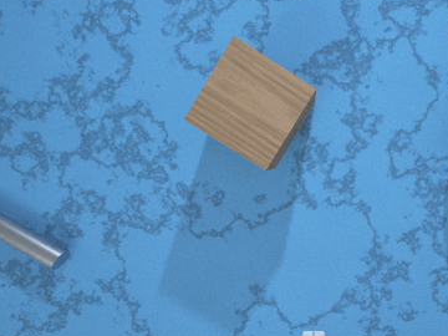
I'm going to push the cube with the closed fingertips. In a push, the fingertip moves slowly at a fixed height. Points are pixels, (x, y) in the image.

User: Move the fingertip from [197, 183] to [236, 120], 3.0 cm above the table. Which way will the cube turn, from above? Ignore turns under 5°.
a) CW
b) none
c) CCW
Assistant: a
